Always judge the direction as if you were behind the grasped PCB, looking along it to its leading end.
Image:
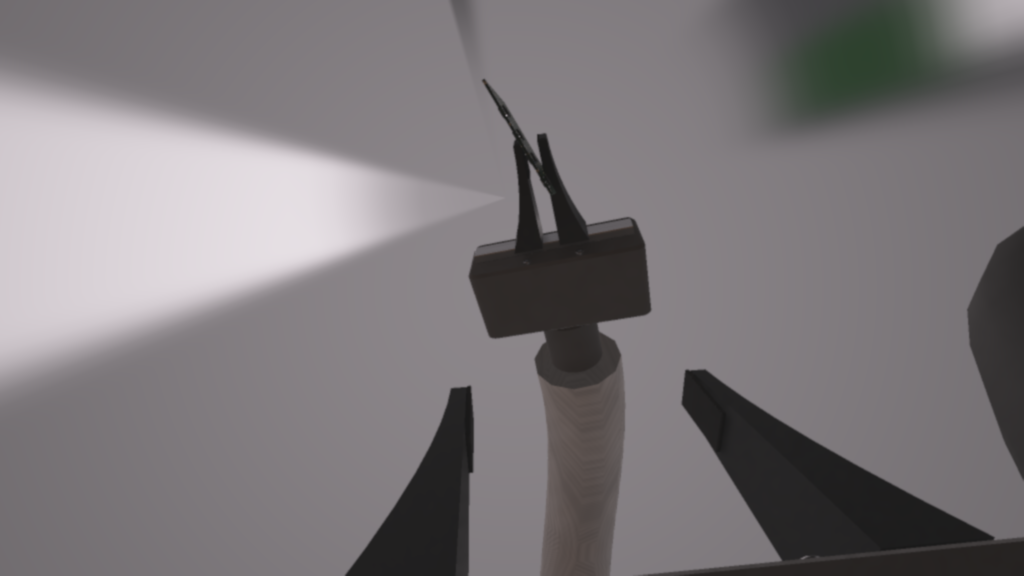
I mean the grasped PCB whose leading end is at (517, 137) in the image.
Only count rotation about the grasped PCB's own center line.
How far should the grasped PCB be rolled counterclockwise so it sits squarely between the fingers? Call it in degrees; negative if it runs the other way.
20

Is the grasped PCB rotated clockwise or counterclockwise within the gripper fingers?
Clockwise
